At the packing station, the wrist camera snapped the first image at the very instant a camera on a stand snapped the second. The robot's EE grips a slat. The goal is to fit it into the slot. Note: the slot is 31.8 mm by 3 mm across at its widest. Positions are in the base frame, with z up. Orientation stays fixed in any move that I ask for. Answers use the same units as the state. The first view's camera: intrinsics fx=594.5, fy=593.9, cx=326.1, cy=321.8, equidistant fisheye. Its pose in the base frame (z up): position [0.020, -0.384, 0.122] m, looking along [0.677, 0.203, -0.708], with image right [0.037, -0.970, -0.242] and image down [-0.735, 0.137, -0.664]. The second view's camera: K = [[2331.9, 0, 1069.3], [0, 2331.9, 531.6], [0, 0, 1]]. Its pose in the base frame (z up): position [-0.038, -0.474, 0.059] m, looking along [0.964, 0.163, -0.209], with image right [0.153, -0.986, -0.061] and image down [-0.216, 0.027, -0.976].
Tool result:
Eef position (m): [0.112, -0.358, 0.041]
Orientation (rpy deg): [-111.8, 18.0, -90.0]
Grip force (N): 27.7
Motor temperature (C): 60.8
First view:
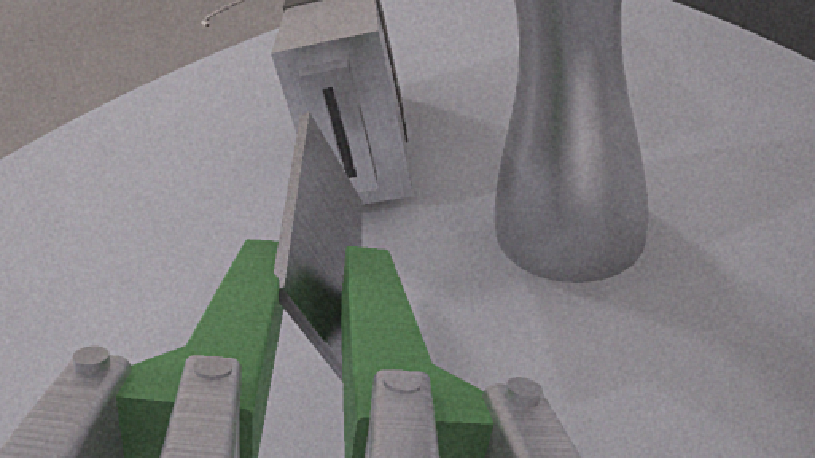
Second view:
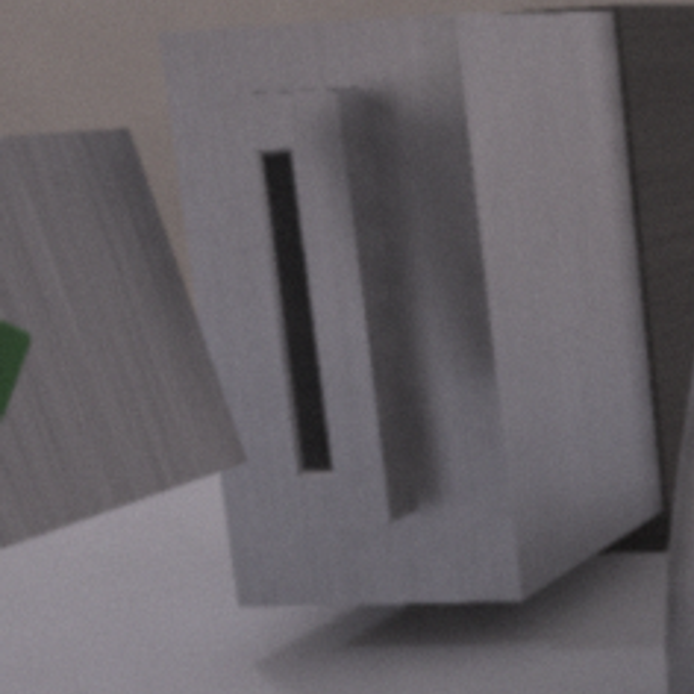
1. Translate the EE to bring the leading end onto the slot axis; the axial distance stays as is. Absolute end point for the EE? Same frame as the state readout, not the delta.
[0.112, -0.359, 0.037]

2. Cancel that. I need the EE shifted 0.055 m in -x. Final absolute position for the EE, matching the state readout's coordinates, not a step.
[0.057, -0.358, 0.041]
